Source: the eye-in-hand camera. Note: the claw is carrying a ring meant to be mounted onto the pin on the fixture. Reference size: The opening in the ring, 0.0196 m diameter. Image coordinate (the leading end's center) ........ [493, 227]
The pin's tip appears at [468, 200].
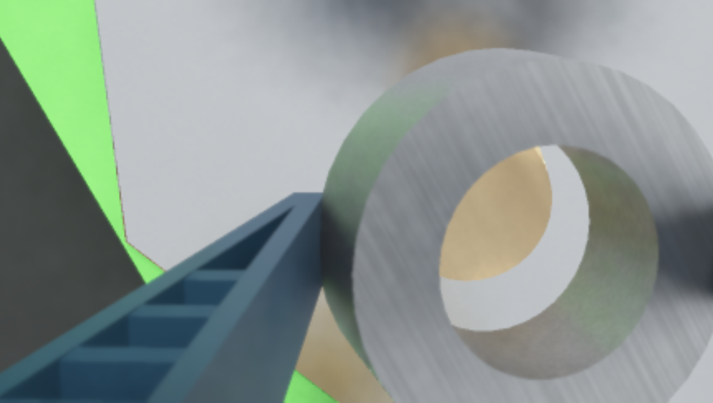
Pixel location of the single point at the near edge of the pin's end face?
[459, 118]

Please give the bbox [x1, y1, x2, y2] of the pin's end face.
[384, 118, 551, 280]

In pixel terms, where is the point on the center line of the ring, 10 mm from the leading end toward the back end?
[532, 250]

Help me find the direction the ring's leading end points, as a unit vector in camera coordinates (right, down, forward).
[-0.34, -0.03, 0.94]

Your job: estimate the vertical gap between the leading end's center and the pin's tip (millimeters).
23.8 mm

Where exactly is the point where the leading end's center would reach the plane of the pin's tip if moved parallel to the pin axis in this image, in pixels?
[484, 160]

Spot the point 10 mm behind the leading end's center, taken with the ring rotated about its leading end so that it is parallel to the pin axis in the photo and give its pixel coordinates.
[498, 263]

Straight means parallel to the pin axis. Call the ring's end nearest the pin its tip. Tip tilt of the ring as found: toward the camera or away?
As found, the tip is tilted 4° away from the camera.

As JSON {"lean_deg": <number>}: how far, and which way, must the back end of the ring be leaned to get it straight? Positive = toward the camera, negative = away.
{"lean_deg": -4}

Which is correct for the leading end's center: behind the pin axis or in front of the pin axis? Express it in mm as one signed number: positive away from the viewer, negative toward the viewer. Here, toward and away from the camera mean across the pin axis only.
-4.4

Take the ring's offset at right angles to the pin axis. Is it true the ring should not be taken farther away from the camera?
No
